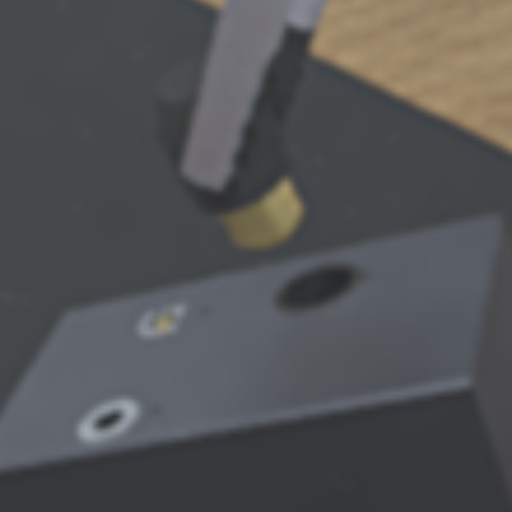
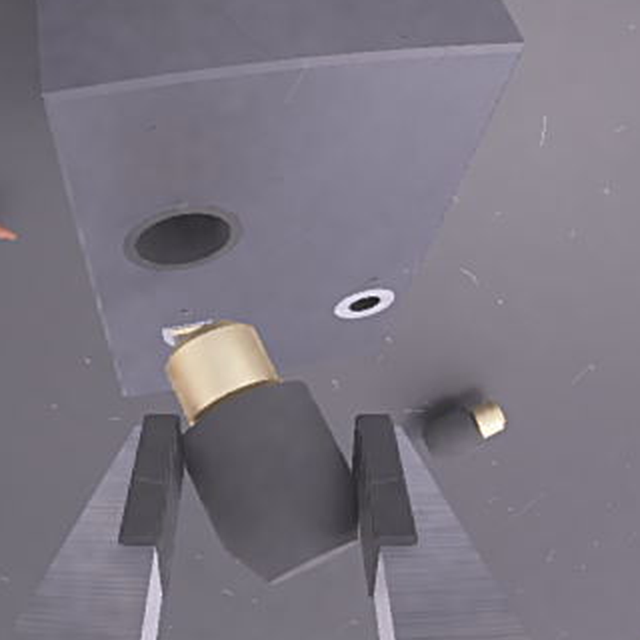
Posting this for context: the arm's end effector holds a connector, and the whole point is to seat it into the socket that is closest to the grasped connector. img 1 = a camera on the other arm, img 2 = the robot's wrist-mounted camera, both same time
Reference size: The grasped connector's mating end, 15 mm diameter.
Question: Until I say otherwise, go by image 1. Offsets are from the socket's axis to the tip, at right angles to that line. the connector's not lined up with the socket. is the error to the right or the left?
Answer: to the left
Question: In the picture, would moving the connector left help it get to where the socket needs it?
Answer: No
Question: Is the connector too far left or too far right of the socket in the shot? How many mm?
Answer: Left, 4.6 mm
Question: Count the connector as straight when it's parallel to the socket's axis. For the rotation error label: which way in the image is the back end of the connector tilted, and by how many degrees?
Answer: Left, 5°
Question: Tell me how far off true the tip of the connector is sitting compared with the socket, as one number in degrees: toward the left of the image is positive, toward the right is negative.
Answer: -5°
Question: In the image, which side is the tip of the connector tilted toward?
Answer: Right
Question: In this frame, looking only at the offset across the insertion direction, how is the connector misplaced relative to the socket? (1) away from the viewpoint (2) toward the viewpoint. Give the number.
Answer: 1
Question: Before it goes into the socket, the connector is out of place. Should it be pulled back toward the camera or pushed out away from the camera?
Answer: Pulled back
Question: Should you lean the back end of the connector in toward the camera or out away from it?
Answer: away
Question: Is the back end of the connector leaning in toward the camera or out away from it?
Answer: toward
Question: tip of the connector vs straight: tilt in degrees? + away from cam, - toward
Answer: +12°
